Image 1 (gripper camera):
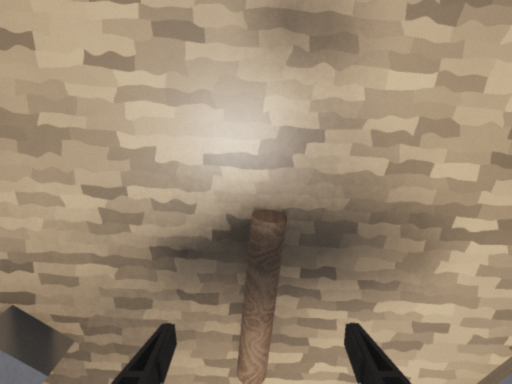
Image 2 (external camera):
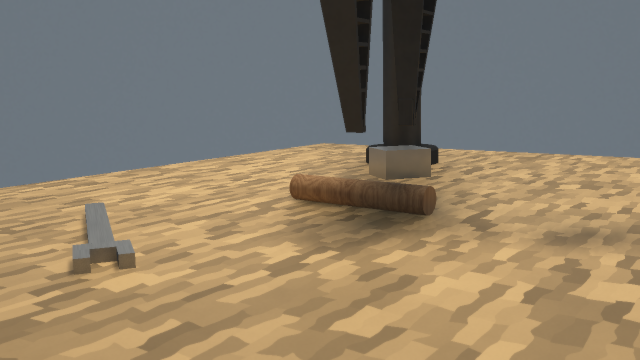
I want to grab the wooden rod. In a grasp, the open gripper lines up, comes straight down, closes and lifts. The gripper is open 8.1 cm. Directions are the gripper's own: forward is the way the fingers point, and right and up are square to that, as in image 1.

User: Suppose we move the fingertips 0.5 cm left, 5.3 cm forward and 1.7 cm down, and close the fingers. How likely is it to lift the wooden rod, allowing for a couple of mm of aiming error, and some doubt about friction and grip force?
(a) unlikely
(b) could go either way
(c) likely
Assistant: c

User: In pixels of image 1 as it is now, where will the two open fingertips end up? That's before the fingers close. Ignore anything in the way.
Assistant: [191, 294] and [312, 293]
